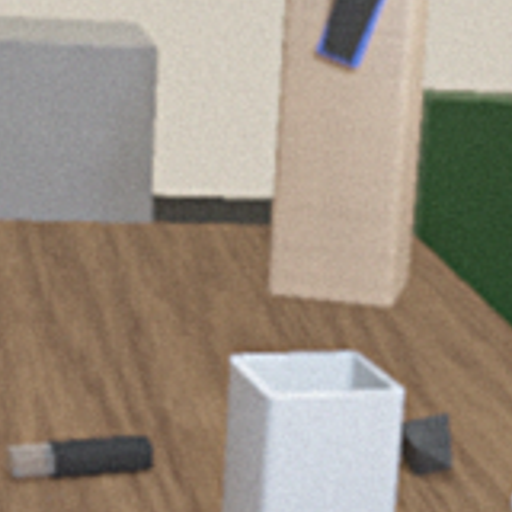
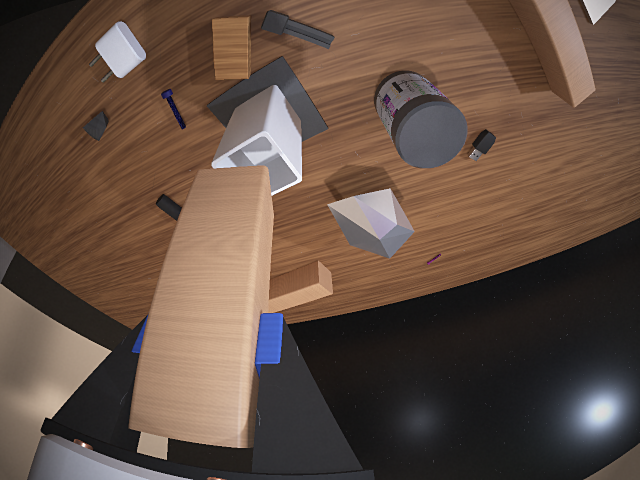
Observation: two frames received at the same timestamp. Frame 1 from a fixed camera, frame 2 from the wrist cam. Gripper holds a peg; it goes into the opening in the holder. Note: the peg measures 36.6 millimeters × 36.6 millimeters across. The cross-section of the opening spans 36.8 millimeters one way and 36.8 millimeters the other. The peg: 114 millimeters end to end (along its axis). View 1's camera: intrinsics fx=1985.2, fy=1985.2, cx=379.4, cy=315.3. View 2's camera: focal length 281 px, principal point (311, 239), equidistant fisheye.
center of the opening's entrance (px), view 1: (315, 373)
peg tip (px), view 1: (339, 285)
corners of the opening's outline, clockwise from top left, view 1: (237, 358), (352, 354), (396, 389), (275, 394)
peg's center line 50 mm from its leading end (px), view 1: (350, 117)
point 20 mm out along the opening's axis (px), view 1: (320, 307)
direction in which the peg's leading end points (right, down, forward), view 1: [-0.07, 0.96, 0.25]
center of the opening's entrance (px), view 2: (256, 171)
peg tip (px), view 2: (236, 195)
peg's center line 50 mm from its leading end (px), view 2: (220, 277)
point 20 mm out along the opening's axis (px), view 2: (252, 193)
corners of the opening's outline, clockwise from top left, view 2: (214, 165), (264, 134), (298, 179), (251, 202)
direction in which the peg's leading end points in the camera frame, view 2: [-0.04, -0.77, 0.64]
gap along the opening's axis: 25.5 mm
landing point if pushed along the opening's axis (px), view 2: (243, 167)
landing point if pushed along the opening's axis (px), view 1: (333, 368)
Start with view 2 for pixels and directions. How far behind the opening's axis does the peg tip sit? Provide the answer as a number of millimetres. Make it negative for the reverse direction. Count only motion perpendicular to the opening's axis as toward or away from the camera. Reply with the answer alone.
-1.6
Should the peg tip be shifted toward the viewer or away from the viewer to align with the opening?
away
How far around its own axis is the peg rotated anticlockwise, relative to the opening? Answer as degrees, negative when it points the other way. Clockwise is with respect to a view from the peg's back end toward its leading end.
-30
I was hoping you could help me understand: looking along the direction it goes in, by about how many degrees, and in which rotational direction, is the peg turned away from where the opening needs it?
30° clockwise
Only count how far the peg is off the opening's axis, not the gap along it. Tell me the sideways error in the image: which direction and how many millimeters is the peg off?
Left, 8.2 mm
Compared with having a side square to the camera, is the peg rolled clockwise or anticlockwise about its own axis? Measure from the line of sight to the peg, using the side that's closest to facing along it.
anticlockwise
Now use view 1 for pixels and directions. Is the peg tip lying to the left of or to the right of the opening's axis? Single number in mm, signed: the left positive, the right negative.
-5.1
